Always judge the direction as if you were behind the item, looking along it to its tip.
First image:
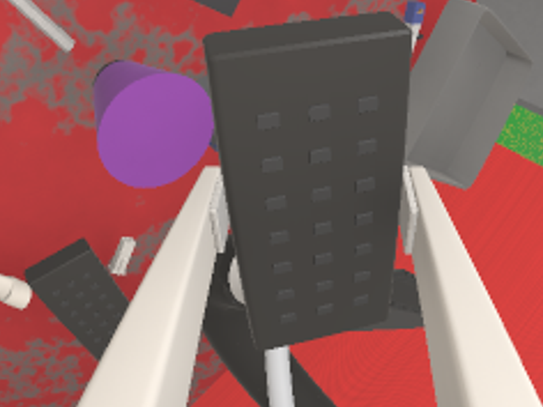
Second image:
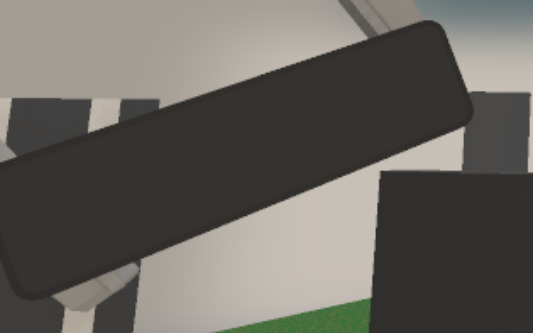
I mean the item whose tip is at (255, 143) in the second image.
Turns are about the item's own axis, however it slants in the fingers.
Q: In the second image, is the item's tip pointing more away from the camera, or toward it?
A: toward

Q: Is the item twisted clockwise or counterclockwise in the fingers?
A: counterclockwise
